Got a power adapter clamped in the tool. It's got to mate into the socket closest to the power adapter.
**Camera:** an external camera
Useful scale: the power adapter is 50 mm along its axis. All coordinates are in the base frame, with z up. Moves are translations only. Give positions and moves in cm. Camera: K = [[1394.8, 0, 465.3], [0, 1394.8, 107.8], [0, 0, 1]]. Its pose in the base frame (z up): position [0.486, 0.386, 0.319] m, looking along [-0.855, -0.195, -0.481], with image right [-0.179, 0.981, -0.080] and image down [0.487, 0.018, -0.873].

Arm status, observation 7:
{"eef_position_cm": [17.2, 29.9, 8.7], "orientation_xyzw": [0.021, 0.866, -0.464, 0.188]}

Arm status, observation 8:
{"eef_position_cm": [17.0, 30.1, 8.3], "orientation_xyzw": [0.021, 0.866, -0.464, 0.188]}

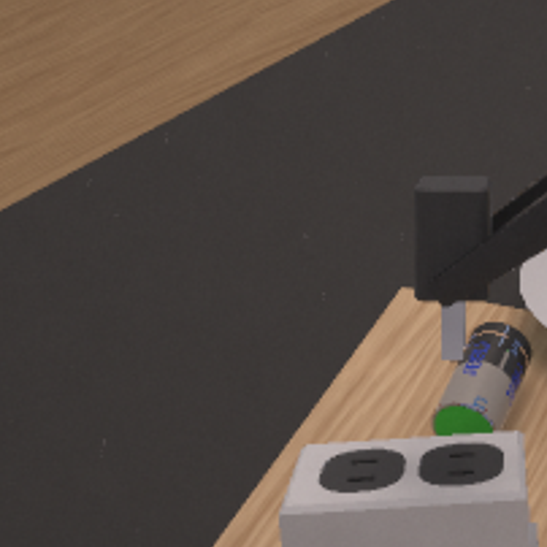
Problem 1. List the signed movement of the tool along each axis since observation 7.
[-0.2, 0.2, -0.4]
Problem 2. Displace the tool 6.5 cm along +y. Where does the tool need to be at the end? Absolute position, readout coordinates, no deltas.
[17.0, 36.6, 8.3]
